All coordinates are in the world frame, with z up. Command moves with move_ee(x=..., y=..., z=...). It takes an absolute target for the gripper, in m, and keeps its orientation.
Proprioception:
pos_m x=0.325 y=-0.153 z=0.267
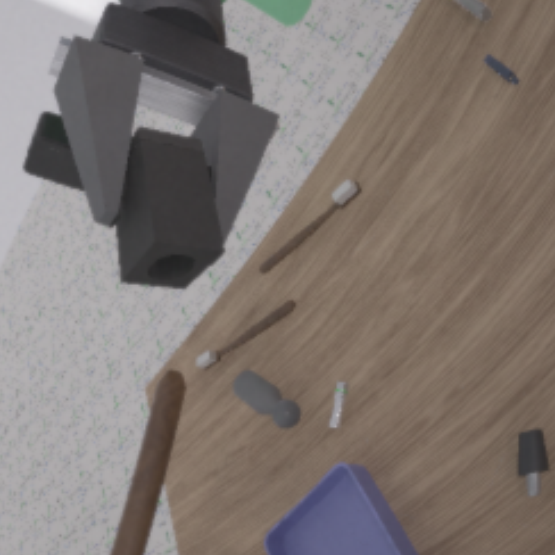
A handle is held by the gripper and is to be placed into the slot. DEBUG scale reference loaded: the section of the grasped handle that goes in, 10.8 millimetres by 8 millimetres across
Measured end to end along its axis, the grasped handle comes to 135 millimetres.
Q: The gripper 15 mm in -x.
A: move_ee(x=0.310, y=-0.153, z=0.267)
